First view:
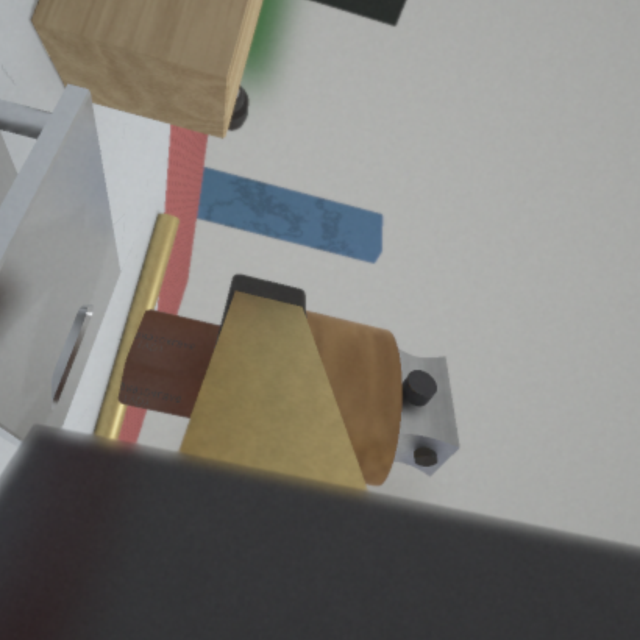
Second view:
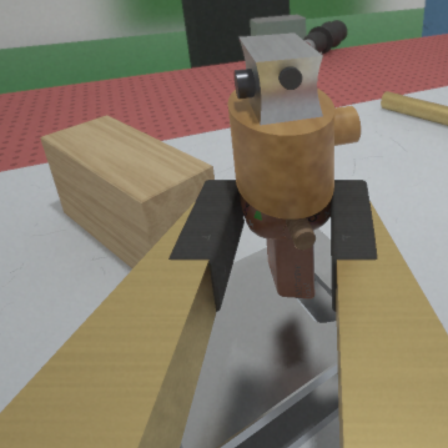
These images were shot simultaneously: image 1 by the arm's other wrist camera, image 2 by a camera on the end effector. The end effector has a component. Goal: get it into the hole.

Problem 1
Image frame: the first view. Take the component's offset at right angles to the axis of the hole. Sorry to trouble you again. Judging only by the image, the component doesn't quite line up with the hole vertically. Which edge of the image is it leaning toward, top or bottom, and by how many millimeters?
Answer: Top, 3.4 mm
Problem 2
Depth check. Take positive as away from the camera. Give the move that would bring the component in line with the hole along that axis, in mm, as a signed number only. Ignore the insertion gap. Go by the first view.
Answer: +9.4
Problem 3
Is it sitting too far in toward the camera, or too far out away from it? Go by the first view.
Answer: Too far in toward the camera
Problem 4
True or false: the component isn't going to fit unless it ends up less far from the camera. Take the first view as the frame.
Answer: False
